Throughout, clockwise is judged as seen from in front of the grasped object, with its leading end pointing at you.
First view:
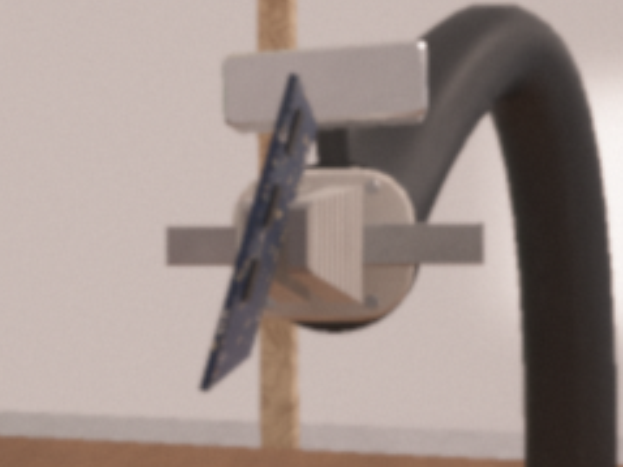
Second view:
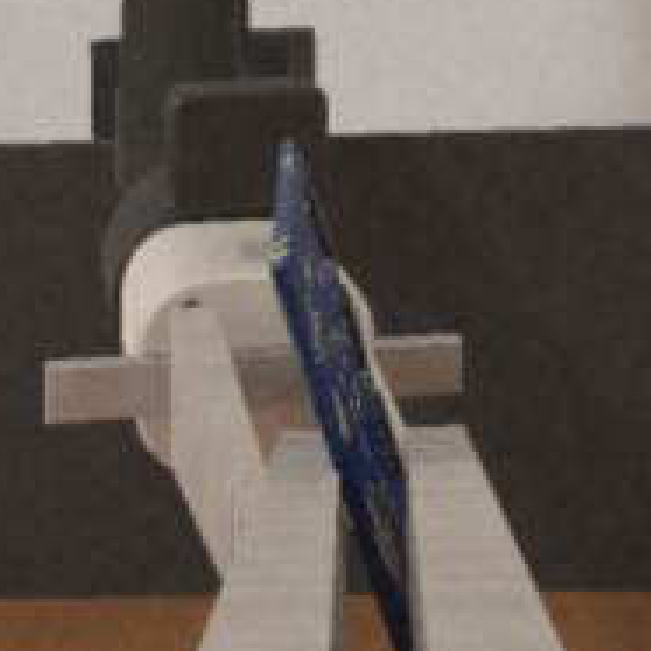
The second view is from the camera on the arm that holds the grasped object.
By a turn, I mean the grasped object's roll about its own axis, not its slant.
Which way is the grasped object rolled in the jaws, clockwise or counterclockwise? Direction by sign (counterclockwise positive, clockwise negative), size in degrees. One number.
-16
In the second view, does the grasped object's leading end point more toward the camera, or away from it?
Away
